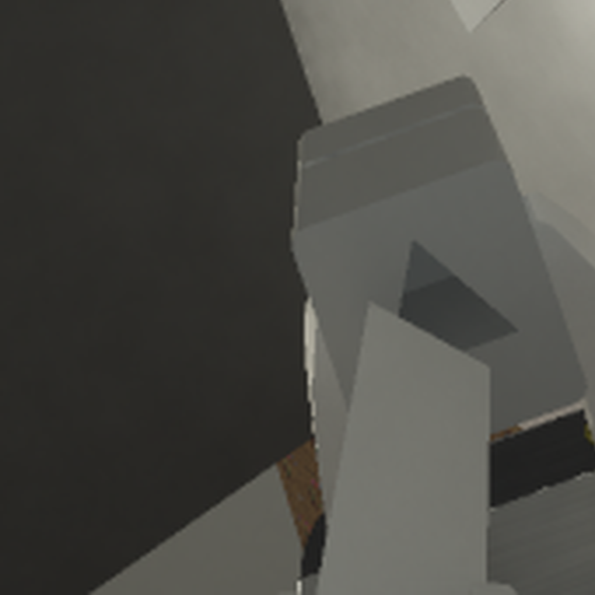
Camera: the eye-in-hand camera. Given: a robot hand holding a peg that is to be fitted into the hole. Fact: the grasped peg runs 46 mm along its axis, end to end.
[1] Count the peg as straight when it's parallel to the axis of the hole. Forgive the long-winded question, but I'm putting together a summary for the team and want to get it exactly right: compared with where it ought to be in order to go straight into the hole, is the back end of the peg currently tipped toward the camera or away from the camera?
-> Away
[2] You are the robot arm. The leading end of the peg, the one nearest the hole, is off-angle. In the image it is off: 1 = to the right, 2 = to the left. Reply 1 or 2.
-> 1
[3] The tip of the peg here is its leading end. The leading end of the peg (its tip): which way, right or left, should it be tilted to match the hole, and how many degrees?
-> Left, 13°
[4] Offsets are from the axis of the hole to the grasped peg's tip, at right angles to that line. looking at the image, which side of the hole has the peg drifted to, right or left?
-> left
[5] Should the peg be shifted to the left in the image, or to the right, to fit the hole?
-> It should be shifted to the right.
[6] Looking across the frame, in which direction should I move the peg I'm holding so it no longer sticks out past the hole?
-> To the right.
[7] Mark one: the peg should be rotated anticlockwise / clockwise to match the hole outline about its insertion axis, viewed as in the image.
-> clockwise
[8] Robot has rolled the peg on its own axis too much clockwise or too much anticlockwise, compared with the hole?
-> anticlockwise
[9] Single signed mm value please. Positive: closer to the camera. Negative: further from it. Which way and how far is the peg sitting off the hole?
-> -0.9
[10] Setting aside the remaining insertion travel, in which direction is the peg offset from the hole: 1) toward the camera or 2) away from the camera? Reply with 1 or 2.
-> 2
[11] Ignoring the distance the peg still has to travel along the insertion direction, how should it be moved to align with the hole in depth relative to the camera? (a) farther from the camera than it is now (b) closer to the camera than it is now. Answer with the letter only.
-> b
